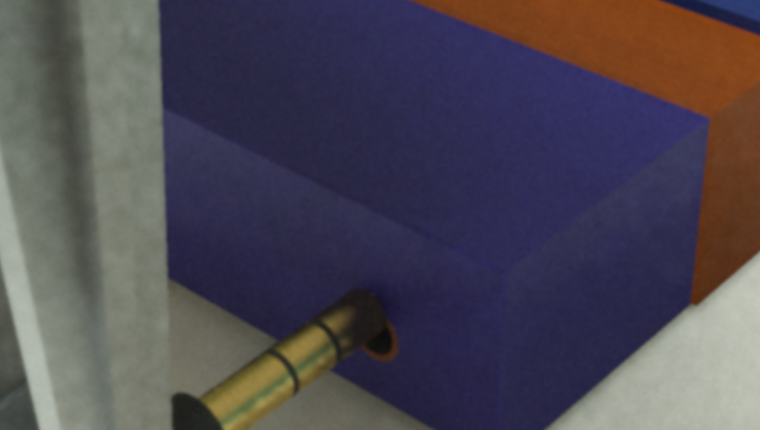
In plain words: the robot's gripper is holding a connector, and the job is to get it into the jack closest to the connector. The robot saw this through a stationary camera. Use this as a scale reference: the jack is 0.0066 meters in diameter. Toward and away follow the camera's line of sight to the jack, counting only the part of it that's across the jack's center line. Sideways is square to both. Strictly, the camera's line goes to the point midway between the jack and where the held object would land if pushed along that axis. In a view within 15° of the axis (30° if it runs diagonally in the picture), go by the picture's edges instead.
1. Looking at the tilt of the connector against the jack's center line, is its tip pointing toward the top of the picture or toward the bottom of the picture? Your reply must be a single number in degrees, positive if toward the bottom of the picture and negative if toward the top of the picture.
0

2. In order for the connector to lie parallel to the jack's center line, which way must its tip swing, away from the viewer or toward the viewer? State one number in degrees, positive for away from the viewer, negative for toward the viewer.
0

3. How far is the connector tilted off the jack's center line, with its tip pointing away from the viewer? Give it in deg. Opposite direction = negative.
0

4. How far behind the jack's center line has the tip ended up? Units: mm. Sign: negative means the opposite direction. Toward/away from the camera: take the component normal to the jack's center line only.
-3.4

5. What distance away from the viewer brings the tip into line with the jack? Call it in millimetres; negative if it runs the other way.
3.4
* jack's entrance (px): (372, 331)
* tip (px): (371, 307)
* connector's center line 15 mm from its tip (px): (288, 366)
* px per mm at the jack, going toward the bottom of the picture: 8.0
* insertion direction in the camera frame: [0.68, -0.43, 0.59]
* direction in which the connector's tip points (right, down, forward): [0.68, -0.43, 0.59]
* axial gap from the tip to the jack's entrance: 0.4 mm
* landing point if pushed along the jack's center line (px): (373, 305)
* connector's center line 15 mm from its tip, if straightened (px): (288, 366)
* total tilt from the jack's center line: 0°
